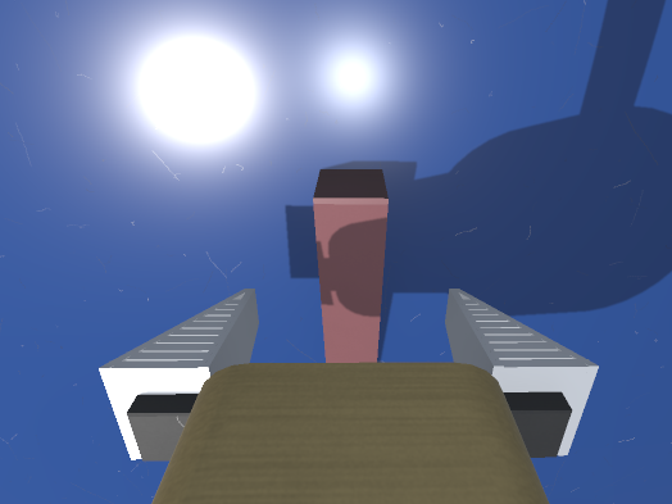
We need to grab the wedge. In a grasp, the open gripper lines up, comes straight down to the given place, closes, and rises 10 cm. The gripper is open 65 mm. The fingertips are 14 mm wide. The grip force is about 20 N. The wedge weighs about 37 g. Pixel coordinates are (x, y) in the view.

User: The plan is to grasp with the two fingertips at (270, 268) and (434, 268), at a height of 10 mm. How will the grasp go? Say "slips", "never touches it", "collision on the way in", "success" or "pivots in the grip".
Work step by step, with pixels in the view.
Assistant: Way in: clear.
The fingers overlap it by 12 mm from their tips.
Width at the pads: 23 mm
Once gripped, the pads press on it head-on.
Weight: about 37 g
Center of mass: (351, 269), 1 mm horizontally from the middle of where it's gripped
The pads can hold that.
Answer: success
